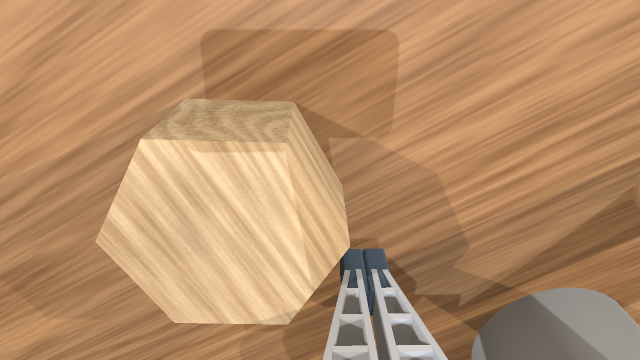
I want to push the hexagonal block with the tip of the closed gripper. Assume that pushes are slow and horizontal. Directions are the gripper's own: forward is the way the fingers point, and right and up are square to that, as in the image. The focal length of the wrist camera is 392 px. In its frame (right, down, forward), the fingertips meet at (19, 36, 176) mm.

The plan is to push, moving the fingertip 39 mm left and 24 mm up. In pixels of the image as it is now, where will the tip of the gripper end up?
(271, 216)

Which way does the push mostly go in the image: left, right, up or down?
left

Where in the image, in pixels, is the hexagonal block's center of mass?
(235, 209)

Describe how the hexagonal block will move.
It slides along with almost no turn.

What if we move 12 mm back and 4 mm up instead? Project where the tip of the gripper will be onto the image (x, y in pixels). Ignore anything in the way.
(365, 271)

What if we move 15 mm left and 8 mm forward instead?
(327, 250)

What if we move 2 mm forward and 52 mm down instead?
(356, 339)
